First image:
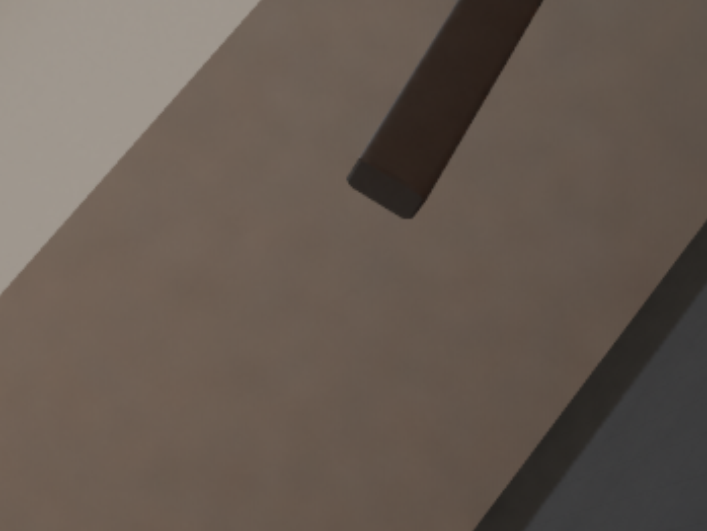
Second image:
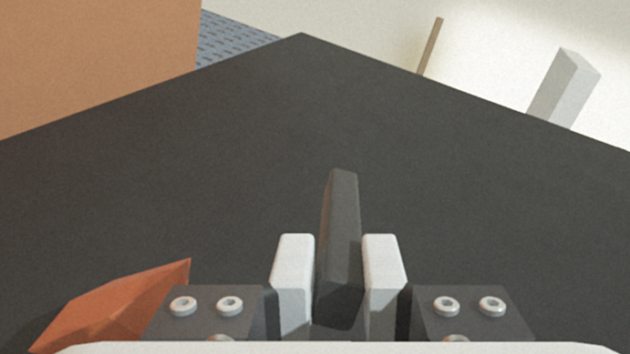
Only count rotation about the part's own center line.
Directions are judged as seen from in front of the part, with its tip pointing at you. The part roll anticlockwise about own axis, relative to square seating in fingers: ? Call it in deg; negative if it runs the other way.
+16
